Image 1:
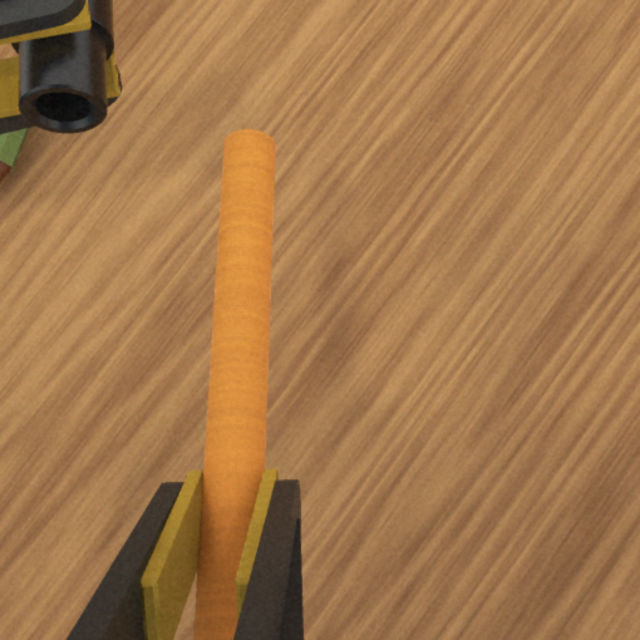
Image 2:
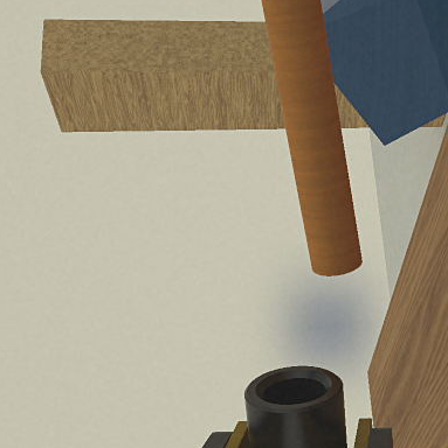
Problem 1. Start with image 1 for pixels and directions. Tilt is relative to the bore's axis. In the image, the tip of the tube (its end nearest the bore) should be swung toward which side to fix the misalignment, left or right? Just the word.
left

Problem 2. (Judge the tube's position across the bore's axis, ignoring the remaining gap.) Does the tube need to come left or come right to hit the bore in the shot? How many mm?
Left, 31.1 mm

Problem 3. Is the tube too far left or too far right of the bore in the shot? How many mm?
Right, 31.1 mm

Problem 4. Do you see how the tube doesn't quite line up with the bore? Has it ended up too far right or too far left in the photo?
It's ended up too far right.

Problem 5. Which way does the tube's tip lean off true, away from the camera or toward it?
Away

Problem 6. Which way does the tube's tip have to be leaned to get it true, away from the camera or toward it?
Toward

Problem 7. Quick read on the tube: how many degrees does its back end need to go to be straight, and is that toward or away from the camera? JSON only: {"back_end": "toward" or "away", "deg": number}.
{"back_end": "away", "deg": 3.7}
